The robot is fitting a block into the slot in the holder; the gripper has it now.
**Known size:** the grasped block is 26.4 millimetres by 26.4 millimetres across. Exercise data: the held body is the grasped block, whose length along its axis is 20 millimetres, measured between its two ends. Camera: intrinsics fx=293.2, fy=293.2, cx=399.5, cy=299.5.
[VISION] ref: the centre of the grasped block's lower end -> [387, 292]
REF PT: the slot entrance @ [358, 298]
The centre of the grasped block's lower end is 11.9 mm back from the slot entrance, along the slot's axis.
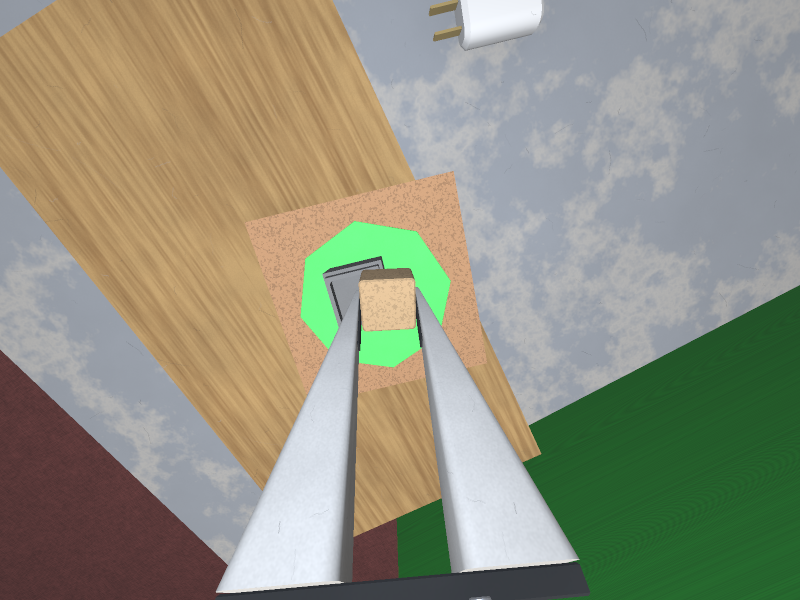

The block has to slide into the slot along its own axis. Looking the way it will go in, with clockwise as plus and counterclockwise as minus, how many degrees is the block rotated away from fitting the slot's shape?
+11°

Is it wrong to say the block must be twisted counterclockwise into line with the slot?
No

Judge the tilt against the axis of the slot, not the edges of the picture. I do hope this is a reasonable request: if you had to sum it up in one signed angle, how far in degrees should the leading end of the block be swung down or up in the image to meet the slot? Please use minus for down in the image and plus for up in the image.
-6°

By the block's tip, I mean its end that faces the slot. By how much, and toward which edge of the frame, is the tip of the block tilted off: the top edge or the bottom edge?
6° toward the top edge

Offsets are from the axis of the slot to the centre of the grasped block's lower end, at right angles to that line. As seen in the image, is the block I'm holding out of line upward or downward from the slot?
upward

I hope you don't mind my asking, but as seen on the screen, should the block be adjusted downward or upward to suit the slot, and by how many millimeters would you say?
Downward, 6.5 mm
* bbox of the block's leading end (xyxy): [362, 268, 410, 314]
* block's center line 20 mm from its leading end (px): [388, 306]
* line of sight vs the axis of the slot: 15°
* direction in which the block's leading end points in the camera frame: [-0.06, -0.36, 0.93]
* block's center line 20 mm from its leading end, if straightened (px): [387, 301]
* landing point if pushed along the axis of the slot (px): [387, 287]
